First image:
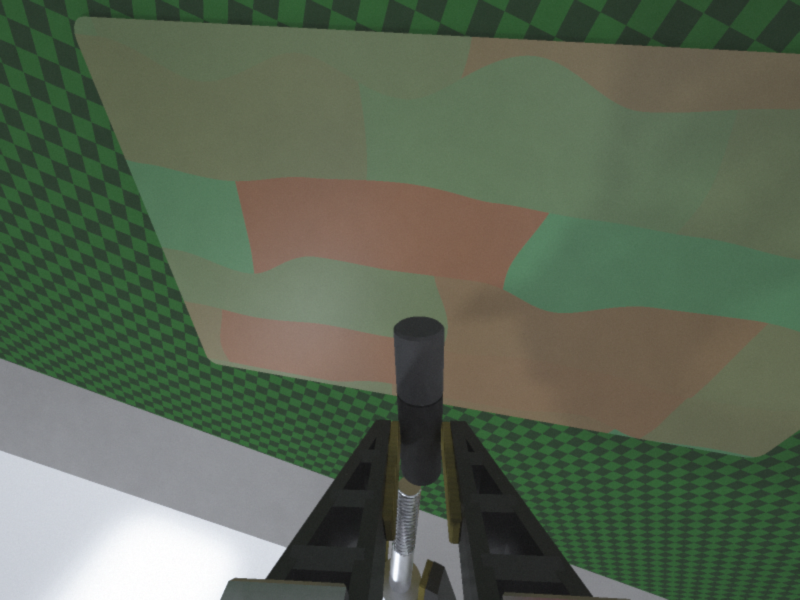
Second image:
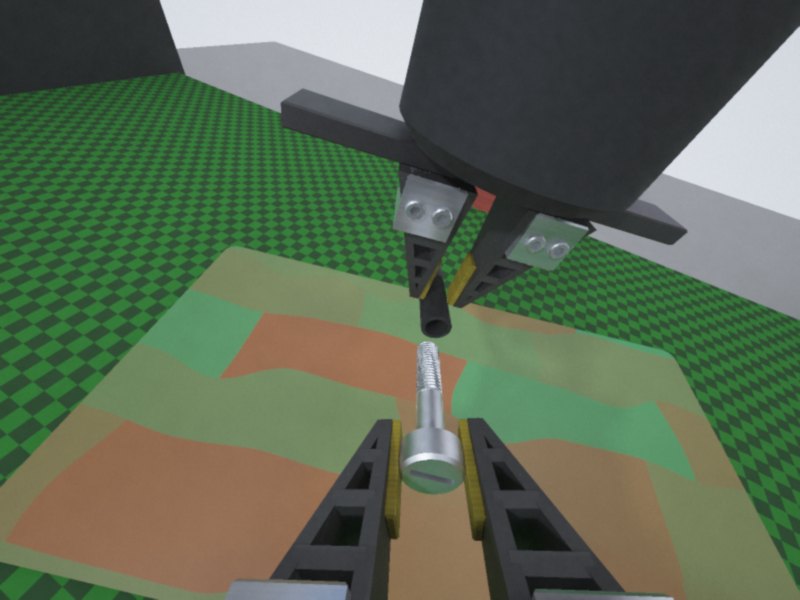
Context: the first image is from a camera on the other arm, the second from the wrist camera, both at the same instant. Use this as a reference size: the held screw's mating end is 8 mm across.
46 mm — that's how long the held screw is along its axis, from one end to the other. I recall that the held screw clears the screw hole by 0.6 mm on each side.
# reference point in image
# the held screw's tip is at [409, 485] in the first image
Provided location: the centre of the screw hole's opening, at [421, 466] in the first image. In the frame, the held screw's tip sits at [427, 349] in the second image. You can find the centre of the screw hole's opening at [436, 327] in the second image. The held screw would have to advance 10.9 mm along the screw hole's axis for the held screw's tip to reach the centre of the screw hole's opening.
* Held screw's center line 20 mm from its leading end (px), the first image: [404, 536]
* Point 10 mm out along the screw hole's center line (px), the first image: [421, 488]
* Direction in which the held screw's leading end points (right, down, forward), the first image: [0.08, -0.98, -0.19]
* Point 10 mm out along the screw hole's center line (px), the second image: [438, 347]
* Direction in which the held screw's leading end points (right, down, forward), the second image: [0.07, -0.47, 0.88]
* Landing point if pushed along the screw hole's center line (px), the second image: [426, 328]
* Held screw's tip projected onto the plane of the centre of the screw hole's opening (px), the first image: [408, 461]
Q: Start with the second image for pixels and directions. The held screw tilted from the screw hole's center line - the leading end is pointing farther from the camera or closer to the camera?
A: Farther
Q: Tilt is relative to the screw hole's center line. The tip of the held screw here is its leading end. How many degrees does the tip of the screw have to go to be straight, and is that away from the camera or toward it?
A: 12°, toward the camera
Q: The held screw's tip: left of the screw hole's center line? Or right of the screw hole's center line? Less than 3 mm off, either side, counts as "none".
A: Left
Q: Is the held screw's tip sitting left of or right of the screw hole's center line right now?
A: Left
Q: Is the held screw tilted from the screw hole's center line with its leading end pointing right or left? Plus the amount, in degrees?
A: 1° right
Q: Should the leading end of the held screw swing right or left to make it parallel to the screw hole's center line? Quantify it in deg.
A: 1° left
